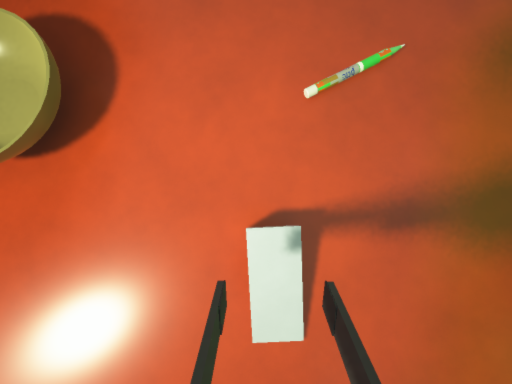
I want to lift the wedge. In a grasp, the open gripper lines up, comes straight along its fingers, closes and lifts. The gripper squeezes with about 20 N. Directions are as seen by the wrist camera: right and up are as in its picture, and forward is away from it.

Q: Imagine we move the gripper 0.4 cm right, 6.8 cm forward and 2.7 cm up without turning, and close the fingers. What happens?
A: It's held firmly, and lifts cleanly.

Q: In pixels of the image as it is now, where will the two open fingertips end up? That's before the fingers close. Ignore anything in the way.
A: (240, 231) and (305, 231)

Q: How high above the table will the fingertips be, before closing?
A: 1.5 cm

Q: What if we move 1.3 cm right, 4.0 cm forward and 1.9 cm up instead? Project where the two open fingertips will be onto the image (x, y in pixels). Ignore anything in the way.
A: (249, 247) and (324, 247)

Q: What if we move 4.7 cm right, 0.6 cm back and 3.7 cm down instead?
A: (302, 359) and (404, 360)

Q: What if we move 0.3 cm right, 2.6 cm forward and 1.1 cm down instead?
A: (235, 291) and (317, 291)

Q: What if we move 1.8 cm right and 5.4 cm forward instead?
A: (255, 264) and (325, 265)

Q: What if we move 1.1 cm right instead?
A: (243, 292) and (340, 293)

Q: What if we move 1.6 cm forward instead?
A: (229, 282) and (316, 283)

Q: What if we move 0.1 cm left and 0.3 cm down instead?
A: (224, 297) and (321, 297)

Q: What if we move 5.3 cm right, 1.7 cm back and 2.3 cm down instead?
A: (318, 348) and (429, 349)
